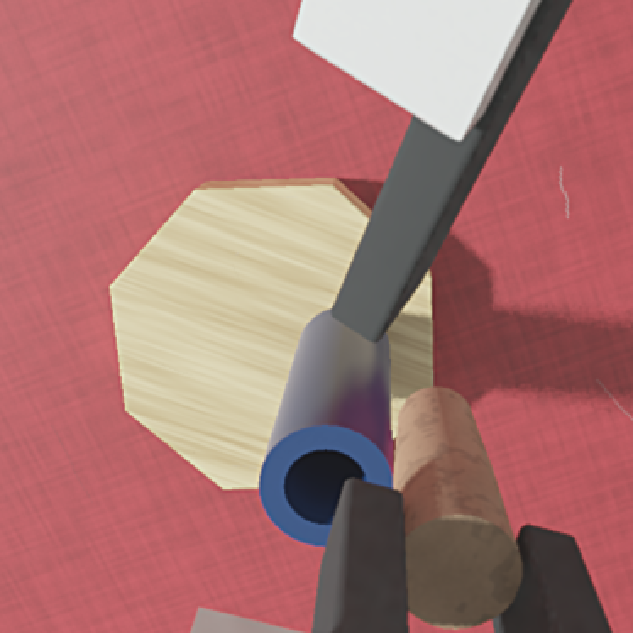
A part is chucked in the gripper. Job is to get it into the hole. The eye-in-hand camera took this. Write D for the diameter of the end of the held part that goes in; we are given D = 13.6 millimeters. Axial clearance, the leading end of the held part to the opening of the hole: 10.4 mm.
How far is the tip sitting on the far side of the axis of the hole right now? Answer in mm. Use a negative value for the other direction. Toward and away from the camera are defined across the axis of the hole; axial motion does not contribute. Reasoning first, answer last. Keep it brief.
Tip at (435, 422), hole at (325, 487)
Gap along the axis ≈ 10.4 mm
Pushed straight in, it lands at (431, 397)
Its miss has a component of 91.3 px toward the camera
Scale that way ≈ 5.42 px/mm
Offset = 91.3 / 5.42 = 16.8 mm
=> -16.8
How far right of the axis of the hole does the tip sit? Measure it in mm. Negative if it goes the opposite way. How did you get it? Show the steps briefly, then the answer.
Tip at (435, 422), hole at (325, 487)
Gap along the axis ≈ 10.4 mm
Pushed straight in, it lands at (431, 397)
Its miss has a component of 104.7 px right
Scale that way ≈ 5.91 px/mm
Offset = 104.7 / 5.91 = 17.7 mm
=> +17.7
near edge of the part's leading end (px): (436, 386)
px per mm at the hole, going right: 5.8
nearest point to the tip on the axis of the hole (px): (321, 517)
